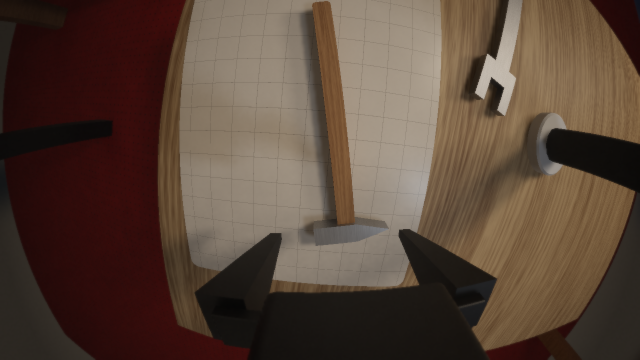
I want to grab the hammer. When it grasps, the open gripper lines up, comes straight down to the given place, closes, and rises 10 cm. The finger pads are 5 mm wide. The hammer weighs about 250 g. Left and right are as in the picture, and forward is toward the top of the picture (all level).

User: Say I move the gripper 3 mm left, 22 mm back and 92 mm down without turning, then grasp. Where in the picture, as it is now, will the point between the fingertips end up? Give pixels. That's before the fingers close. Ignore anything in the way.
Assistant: (331, 214)

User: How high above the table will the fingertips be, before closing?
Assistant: 10 mm

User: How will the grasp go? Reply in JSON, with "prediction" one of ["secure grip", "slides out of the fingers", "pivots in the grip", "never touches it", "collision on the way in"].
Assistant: {"prediction": "secure grip"}

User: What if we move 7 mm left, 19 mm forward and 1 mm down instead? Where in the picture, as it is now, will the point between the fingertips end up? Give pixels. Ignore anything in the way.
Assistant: (331, 208)

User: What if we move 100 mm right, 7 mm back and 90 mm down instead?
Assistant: (425, 199)

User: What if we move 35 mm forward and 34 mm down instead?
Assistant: (339, 172)

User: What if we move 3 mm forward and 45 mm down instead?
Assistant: (336, 207)

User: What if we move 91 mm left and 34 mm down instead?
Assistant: (229, 213)

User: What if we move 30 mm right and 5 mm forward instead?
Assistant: (385, 227)

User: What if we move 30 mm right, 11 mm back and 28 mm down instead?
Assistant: (374, 230)
